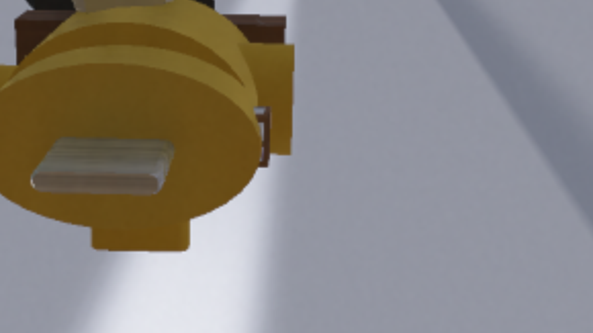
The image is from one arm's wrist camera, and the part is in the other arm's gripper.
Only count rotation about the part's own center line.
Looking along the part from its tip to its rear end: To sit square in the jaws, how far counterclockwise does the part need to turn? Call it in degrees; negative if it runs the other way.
6
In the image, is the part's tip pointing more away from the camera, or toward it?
toward
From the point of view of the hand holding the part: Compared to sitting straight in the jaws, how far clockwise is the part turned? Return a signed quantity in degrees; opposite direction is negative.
-6
